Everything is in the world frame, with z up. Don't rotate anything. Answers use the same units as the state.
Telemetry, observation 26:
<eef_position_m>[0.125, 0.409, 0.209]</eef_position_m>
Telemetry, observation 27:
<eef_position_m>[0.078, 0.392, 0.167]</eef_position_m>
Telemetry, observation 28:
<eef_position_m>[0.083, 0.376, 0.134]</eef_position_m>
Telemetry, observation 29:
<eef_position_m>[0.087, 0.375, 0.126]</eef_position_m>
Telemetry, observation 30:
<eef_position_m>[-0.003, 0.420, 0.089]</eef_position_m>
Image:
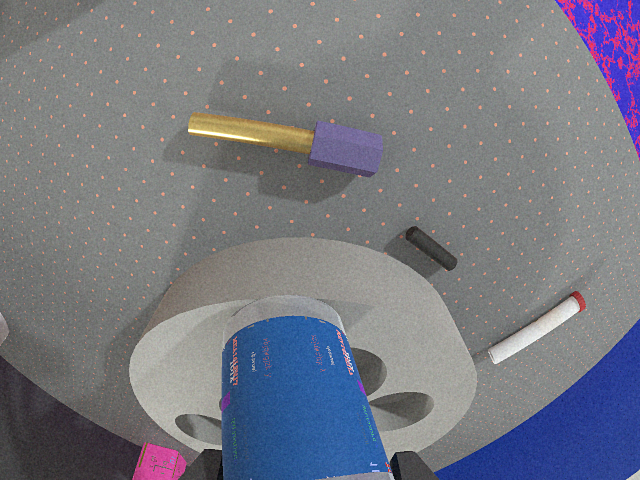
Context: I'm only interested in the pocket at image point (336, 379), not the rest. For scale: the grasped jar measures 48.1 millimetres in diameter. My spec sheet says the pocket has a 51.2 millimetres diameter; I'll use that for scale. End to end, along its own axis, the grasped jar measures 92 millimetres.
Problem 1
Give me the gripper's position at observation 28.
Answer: [0.083, 0.376, 0.134]
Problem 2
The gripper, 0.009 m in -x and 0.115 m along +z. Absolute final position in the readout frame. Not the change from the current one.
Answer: [-0.012, 0.420, 0.204]
